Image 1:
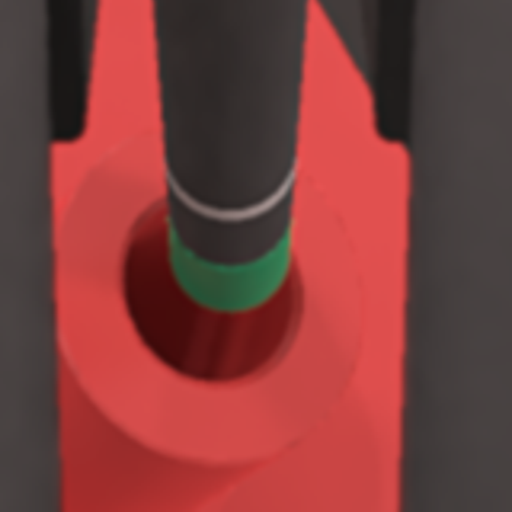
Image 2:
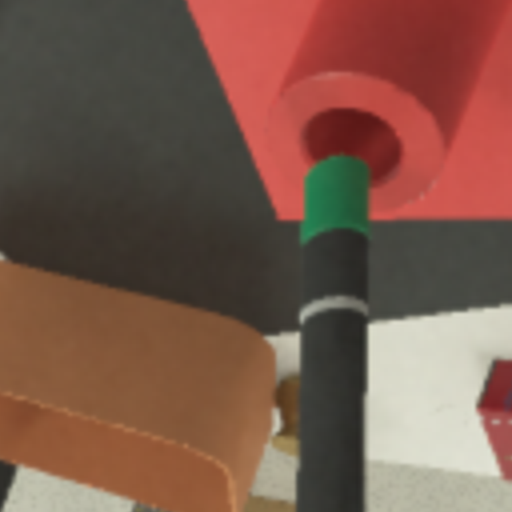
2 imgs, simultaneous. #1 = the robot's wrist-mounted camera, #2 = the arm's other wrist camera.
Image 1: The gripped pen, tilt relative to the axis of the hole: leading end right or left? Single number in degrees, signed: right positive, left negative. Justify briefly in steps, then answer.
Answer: Leading end at (230, 253)
50 mm back along its center line: (230, 28)
If it were straight, that would be at (473, 31)
The difference has a component of 228.8 px left
At about 13.21 px/mm, that's 228.8 / 13.21 = 17.3 mm
Its rear end leans asin(17.3 / 50) = 20° that way, so its leading end points right
=> +20
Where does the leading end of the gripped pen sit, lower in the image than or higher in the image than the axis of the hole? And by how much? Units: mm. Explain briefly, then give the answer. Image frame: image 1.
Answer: Leading end at (230, 253), hole at (211, 285)
Gap along the axis ≈ 3.1 mm
Pushed straight in, it lands at (218, 264)
Its miss has a component of 21.4 px up in the image
Scale that way ≈ 11.02 px/mm
Offset = 21.4 / 11.02 = 1.9 mm
=> higher, 1.9 mm
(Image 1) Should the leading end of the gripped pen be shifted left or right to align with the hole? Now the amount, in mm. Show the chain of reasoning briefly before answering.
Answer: Leading end at (230, 253), hole at (211, 285)
Gap along the axis ≈ 3.1 mm
Pushed straight in, it lands at (218, 264)
Its miss has a component of 6.7 px right
Scale that way ≈ 10.36 px/mm
Offset = 6.7 / 10.36 = 0.6 mm
=> left, 0.6 mm
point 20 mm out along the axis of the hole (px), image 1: (293, 211)
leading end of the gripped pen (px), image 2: (336, 172)
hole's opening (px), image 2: (350, 150)
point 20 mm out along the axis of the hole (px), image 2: (306, 253)
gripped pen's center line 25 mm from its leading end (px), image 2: (334, 309)
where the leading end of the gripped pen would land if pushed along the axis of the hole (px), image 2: (343, 156)
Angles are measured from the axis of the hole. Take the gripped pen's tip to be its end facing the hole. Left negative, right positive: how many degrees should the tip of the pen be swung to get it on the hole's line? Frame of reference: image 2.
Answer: 20°
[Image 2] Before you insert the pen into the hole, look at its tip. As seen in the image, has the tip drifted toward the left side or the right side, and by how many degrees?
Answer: The left side, 20 degrees
